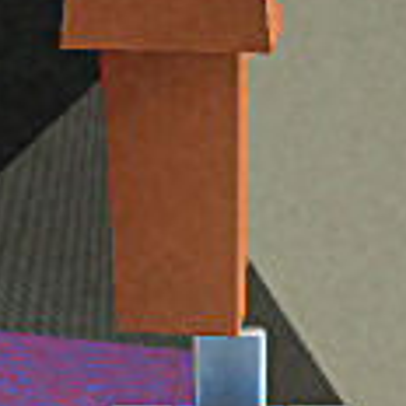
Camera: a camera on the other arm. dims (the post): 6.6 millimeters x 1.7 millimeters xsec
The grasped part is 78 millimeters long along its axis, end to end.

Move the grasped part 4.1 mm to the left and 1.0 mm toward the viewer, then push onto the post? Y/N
No. That move goes the wrong way. Swing the grasped part's back end 3° away from the viewer, pivoting on its leading end. Roll it 6° anticlockwise, as seen from its back end. Shift the grasped part 4.1 mm to the right and 1.0 mm toward the viewer. Then slide it straight on.
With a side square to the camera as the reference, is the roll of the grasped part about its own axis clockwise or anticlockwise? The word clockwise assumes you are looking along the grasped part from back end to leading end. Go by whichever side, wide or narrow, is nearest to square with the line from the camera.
Clockwise
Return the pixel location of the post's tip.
(229, 328)
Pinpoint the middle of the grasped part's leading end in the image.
(182, 320)
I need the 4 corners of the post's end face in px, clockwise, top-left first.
(197, 326), (261, 326), (261, 330), (196, 330)
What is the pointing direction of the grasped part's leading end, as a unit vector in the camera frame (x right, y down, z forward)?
[0.00, 0.86, 0.52]
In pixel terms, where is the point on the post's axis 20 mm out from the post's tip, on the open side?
(229, 97)
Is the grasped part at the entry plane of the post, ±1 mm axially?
Yes
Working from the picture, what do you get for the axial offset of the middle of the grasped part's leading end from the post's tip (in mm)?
0.3
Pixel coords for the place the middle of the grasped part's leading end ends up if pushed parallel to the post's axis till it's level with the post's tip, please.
(182, 324)
